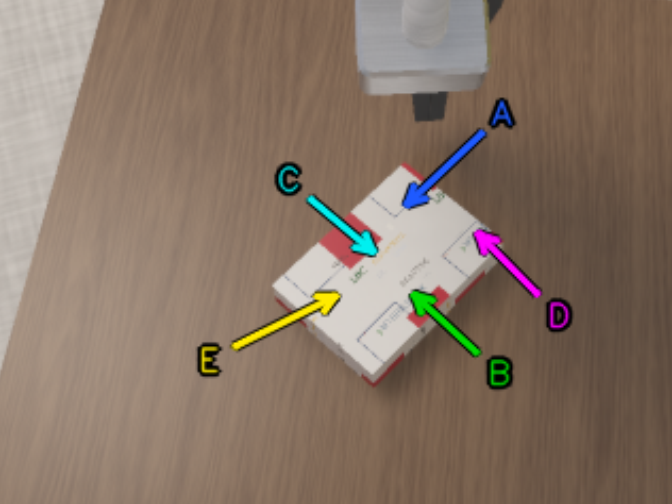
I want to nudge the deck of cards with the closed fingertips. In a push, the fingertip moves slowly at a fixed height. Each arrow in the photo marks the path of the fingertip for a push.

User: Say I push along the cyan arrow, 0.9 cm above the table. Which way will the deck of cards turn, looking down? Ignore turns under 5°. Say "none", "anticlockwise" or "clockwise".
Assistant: none
